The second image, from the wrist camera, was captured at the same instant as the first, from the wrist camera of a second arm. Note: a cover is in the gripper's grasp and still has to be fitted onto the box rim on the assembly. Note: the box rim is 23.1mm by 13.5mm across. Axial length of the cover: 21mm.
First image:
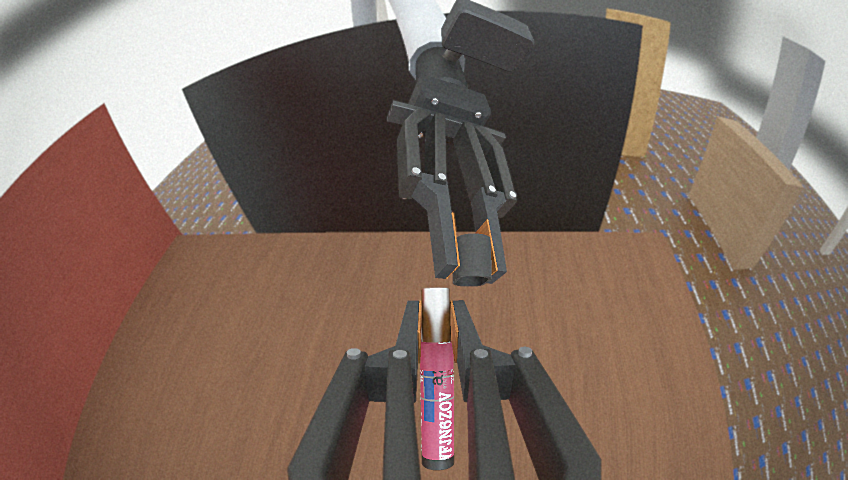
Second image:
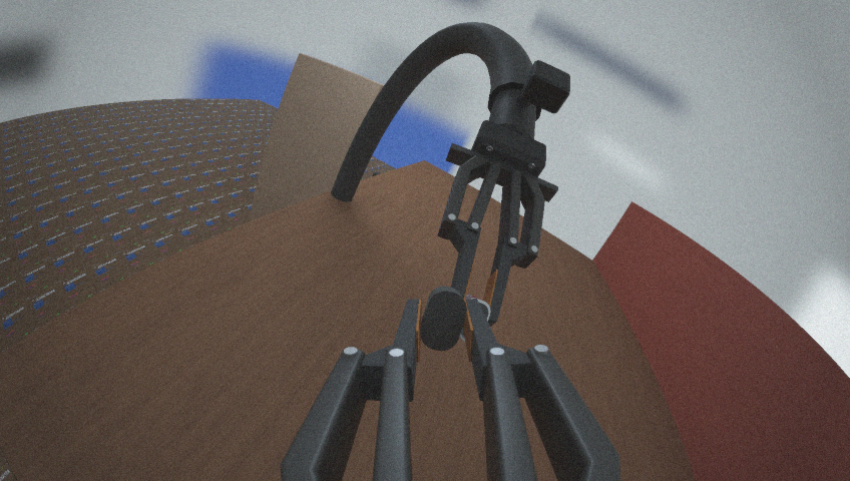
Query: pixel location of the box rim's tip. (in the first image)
[435, 289]

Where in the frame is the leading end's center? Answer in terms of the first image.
[471, 281]

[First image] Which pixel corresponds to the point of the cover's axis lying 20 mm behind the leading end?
[471, 243]

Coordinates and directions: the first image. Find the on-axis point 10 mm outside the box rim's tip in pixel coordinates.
[434, 269]

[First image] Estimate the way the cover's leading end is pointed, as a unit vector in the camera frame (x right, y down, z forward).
[-0.04, 0.94, -0.33]

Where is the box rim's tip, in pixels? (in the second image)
[474, 321]

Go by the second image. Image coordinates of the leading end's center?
[442, 312]

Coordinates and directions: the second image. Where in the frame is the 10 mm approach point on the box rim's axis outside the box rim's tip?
[479, 324]

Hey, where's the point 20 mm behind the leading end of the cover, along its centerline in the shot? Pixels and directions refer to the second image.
[443, 321]

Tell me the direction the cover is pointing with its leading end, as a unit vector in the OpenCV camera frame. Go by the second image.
[0.02, 0.04, 1.00]

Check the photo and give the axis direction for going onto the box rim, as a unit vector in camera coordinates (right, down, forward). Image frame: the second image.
[-0.06, 0.12, 0.99]

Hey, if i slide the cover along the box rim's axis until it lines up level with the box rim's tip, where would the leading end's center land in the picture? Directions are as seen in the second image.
[441, 311]

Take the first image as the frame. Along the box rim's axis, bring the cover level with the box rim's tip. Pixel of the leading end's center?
[471, 289]

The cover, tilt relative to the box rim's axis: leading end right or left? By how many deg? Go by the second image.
right, 5°

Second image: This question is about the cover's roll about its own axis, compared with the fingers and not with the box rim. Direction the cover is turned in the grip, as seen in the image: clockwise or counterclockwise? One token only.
clockwise

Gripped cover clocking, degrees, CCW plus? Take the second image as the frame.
-16°

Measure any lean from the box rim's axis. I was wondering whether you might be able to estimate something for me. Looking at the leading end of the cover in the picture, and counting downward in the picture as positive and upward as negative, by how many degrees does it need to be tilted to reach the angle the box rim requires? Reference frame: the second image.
+4°

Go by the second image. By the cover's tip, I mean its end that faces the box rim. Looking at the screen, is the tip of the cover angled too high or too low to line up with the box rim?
Too high

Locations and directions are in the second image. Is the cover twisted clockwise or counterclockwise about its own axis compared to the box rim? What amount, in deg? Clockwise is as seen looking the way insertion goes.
counterclockwise, 2°

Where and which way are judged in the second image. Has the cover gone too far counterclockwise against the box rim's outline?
Yes

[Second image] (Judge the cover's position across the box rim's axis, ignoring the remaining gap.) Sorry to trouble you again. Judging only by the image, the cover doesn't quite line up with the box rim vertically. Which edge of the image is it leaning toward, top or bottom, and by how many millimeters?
Top, 5.5 mm

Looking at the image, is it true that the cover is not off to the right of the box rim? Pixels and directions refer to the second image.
Yes
